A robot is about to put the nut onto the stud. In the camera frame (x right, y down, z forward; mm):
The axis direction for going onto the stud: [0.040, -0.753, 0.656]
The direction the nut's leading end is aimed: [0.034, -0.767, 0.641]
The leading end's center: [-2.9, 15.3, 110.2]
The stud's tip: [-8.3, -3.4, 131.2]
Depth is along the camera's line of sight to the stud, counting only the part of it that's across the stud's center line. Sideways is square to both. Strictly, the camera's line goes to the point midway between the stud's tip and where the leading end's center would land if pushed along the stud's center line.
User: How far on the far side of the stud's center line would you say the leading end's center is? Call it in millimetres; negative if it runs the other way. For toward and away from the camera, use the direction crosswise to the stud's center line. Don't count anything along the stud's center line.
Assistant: -4.1
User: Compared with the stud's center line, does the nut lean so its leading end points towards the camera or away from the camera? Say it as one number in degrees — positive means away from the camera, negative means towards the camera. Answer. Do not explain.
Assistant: -1.1
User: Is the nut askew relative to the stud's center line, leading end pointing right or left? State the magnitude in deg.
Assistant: left, 0.4 degrees
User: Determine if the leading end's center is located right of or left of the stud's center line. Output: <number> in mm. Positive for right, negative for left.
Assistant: +6.1
